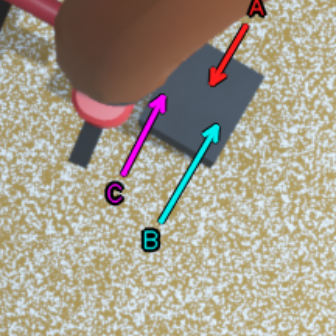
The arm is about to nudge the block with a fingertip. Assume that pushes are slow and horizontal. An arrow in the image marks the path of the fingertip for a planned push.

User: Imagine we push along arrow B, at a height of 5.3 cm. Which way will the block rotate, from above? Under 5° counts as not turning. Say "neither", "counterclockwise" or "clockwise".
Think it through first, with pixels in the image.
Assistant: The push goes from (161, 221) to (216, 126).
In the image, it goes mostly up.
The center of mass is at (200, 102). Projected to the push's height, it's at (201, 98).
The push's line passes right of the center of mass.
Pushing up, right of the center of mass, turns it counterclockwise.
Answer: counterclockwise
